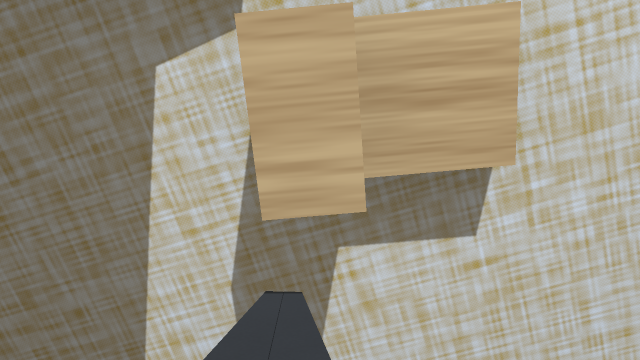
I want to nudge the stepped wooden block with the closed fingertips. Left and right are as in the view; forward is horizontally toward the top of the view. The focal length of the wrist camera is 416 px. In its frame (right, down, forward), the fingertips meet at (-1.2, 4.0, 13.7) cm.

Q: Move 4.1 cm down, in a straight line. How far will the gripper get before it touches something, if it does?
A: About 3.2 cm

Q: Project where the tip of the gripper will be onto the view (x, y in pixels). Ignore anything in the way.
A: (292, 249)

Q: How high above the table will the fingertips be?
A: -1.0 cm
